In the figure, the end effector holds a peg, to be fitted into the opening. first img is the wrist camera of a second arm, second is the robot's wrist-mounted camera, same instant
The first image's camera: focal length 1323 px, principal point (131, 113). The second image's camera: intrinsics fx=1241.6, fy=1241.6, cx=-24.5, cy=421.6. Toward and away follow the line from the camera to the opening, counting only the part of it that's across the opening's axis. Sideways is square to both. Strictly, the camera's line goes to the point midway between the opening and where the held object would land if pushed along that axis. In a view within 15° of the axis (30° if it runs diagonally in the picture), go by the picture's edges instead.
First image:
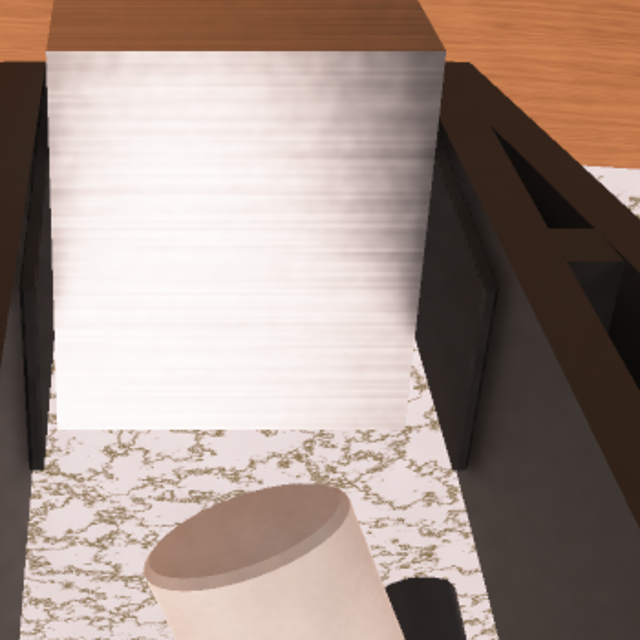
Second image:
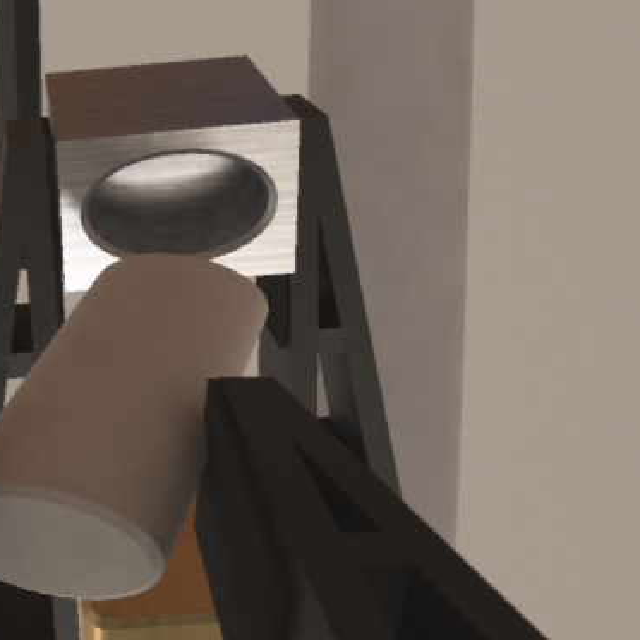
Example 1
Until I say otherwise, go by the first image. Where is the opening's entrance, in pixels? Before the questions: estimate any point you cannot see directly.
(223, 360)
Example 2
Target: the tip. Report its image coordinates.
(243, 529)
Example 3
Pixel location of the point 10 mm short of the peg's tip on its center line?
(281, 616)
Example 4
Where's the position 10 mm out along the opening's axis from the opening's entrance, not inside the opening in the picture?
(220, 459)
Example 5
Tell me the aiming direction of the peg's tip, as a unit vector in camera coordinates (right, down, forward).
[-0.35, -0.85, -0.39]
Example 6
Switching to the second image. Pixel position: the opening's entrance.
(178, 208)
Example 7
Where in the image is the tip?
(180, 295)
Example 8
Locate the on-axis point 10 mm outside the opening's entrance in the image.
(192, 241)
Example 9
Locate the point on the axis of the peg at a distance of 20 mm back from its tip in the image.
(129, 387)
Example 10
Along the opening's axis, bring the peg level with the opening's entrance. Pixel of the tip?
(163, 247)
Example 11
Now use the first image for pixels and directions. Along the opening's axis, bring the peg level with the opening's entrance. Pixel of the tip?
(249, 394)
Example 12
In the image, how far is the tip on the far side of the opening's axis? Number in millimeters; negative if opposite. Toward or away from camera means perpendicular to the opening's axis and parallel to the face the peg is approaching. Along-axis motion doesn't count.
-4.2
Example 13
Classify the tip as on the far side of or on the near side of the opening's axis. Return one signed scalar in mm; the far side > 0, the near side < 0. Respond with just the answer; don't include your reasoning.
-4.2
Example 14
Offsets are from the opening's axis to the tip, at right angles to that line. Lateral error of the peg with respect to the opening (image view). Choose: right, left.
Right
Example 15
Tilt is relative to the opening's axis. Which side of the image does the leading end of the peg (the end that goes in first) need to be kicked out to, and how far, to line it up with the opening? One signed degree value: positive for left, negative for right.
-21°
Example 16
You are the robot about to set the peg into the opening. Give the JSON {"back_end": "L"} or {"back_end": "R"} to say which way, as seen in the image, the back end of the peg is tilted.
{"back_end": "R"}
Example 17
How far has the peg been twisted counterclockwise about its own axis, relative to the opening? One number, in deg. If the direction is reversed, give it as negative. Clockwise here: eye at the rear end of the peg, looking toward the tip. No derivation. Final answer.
-5
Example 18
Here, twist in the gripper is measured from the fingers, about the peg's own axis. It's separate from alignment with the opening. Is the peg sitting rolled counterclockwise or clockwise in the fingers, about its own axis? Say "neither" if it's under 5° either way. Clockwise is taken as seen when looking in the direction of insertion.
neither
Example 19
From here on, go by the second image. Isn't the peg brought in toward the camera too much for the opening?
No
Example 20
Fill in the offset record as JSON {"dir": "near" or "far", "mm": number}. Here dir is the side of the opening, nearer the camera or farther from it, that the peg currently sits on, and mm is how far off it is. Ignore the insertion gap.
{"dir": "far", "mm": 3.6}
